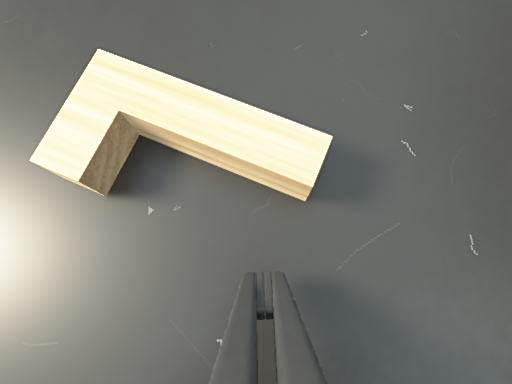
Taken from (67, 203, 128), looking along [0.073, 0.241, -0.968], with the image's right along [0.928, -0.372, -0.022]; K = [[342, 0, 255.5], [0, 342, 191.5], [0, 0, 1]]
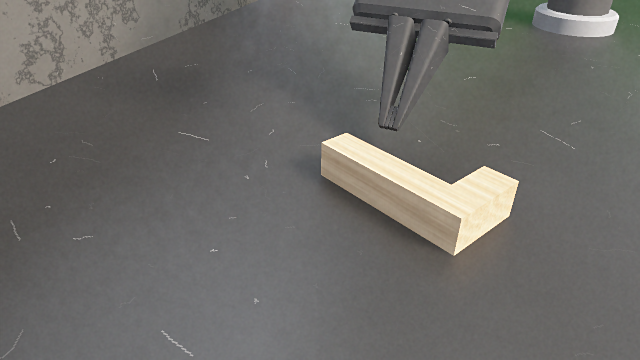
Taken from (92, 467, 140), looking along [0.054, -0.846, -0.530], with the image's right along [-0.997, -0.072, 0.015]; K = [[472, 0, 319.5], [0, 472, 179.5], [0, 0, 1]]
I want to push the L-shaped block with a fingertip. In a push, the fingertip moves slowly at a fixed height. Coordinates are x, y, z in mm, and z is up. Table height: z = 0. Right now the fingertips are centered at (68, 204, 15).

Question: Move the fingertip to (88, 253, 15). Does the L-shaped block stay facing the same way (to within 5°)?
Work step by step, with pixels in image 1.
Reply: The push goes from (263, 275) to (264, 123).
In image 1, it goes mostly up.
The center of mass is at (177, 131). Projected to the push's height, it's at (173, 125).
The push's line passes right of the center of mass.
Pushing up, right of the center of mass, turns it counterclockwise.
Answer: No

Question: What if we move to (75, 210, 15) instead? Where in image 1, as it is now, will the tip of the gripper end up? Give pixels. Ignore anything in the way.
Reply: (275, 250)
